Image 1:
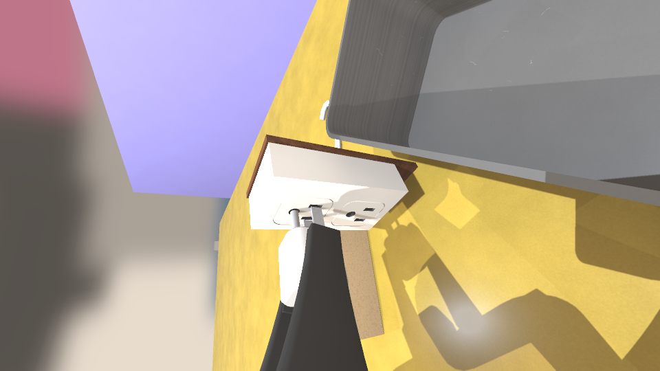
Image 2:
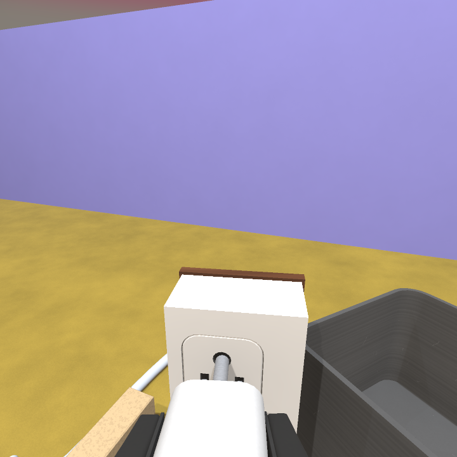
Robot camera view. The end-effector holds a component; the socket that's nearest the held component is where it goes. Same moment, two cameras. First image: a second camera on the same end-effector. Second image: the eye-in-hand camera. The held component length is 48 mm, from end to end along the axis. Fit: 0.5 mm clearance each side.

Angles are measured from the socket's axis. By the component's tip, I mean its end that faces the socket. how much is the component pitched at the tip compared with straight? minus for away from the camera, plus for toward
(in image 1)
-6°
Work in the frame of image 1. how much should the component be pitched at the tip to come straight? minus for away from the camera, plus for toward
+6°
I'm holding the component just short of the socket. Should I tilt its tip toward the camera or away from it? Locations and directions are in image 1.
Toward the camera.
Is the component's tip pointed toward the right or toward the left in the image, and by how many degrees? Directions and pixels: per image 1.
Toward the right, 3°
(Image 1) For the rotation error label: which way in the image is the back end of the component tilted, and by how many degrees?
Left, 3°
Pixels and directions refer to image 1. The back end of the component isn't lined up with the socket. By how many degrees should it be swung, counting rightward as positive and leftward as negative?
+3°
